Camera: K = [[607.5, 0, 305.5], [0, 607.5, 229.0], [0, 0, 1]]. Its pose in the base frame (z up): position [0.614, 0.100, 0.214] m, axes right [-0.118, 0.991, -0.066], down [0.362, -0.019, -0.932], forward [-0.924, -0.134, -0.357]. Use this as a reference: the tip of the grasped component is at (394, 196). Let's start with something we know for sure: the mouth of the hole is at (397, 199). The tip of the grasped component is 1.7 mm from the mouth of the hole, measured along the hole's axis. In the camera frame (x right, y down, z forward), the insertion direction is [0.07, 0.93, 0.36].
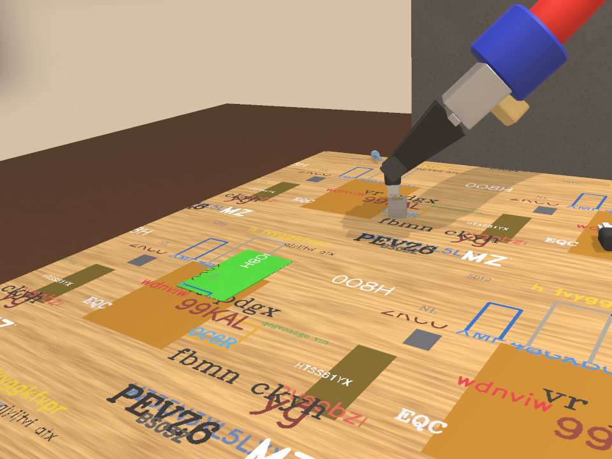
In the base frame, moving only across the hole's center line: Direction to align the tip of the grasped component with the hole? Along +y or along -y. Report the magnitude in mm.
3 mm +y
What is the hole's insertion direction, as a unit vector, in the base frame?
[0.00, 0.00, -1.00]
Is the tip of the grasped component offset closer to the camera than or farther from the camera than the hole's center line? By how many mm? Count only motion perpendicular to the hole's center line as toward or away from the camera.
Can't tell exactly from this view: somewhere between 0 mm and 14 mm farther. A closer look or another angle would help.
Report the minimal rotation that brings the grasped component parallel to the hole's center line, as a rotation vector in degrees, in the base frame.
[-3, -7, 0]
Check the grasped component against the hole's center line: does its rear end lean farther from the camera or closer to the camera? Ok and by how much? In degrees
7° closer
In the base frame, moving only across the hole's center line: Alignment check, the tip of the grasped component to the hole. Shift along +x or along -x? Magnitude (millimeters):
Unclear from this view: somewhere between 4 mm -x and 10 mm +x. A closer look or another angle would help.
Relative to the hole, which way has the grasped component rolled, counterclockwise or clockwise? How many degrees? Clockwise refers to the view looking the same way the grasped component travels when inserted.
Hard to tell from this view: probably between 26° clockwise and 14° counterclockwise. A closer look or another angle would help.
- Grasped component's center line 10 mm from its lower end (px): (393, 187)
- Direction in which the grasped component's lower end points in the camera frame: [0.13, 0.88, 0.45]
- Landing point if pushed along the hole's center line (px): (394, 197)
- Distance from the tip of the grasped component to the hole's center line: 6 mm
